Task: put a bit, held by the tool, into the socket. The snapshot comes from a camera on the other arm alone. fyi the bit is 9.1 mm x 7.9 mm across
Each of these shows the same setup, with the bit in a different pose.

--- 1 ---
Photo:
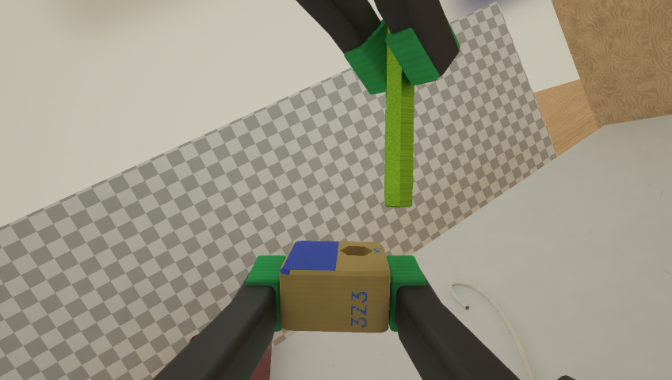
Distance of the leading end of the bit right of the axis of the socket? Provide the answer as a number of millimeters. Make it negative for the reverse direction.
11.9
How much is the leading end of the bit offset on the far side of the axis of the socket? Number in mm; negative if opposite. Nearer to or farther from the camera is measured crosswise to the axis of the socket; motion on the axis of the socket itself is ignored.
6.5
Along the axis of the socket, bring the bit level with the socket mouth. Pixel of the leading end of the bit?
(396, 245)
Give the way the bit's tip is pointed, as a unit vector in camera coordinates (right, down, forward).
[0.00, 1.00, 0.07]

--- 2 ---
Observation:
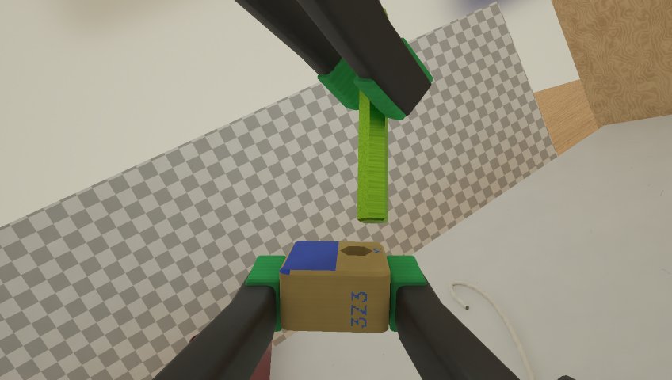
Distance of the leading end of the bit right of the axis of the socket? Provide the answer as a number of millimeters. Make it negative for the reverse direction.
4.6
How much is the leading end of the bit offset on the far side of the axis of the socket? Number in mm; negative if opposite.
-1.7
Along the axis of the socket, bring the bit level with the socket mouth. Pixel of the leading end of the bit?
(372, 253)
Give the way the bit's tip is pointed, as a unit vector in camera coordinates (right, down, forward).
[-0.03, 0.98, -0.22]

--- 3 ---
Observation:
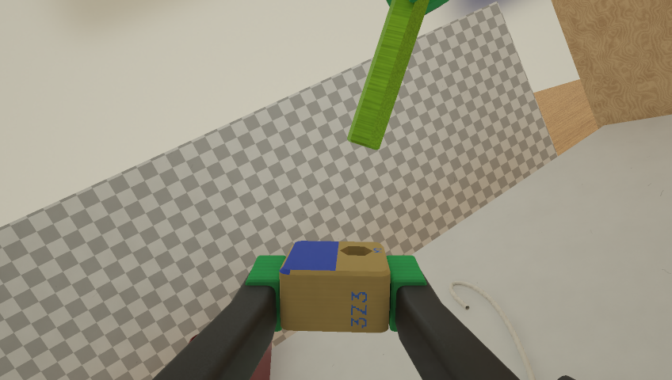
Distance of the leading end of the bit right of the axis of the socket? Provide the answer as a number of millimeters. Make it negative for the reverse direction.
1.2
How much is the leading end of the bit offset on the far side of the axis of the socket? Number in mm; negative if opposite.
-7.9
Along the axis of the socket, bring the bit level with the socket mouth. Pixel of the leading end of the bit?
(360, 260)
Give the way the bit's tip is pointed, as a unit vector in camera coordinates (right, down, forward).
[-0.31, 0.94, 0.12]

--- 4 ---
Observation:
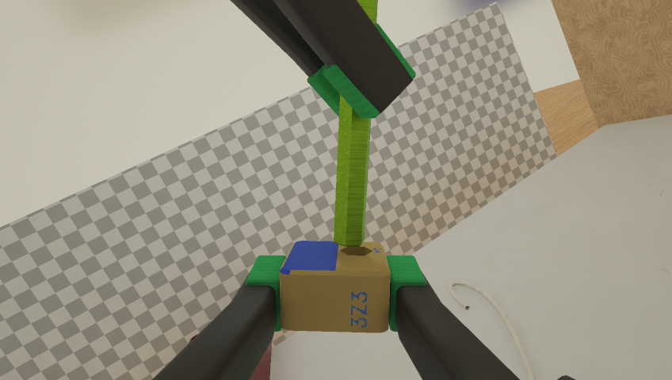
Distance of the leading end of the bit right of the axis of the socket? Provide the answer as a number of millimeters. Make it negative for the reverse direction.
-2.1
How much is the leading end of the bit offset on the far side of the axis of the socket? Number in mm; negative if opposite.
-2.1
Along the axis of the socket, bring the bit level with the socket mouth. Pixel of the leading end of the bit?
(348, 252)
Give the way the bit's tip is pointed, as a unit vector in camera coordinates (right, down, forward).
[-0.04, 0.99, 0.16]

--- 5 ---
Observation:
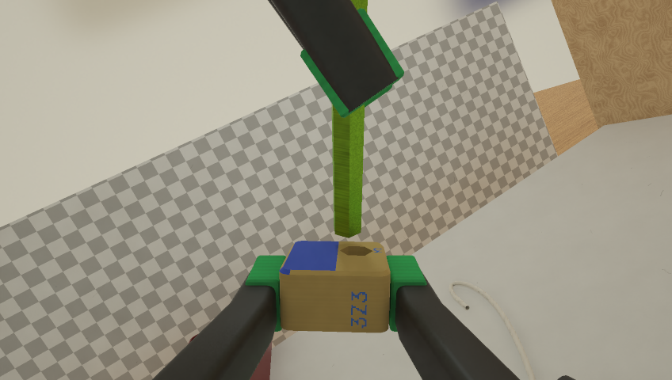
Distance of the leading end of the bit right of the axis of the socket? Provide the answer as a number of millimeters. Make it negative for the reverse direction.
-2.8
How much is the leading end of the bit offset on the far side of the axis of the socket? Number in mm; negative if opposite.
6.4
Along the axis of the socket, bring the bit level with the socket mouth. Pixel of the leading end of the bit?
(347, 243)
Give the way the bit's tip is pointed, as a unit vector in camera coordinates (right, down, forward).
[0.01, 0.86, 0.51]

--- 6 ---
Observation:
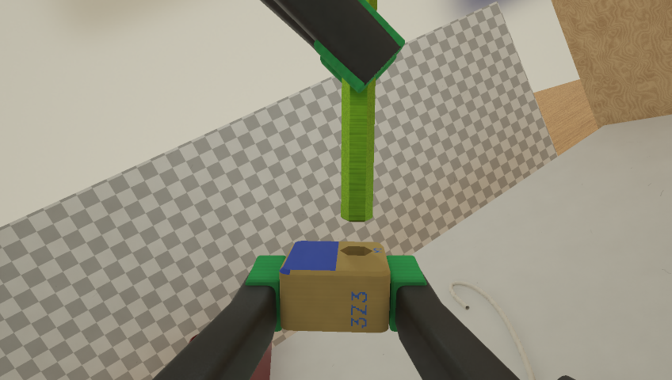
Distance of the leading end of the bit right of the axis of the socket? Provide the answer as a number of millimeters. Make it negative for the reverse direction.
0.0
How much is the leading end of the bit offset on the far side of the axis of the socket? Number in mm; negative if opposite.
0.0
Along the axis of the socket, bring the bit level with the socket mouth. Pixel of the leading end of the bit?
(356, 250)
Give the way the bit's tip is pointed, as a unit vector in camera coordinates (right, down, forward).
[0.00, 0.99, 0.16]

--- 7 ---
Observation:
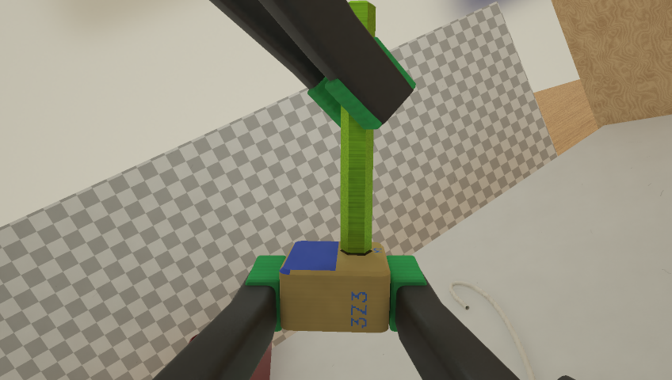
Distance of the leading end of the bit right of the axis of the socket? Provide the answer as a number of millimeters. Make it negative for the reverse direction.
-0.1
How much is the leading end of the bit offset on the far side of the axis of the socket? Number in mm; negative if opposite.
0.0
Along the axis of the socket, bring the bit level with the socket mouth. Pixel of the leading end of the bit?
(355, 250)
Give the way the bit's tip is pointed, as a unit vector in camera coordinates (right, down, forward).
[0.00, 0.99, 0.16]
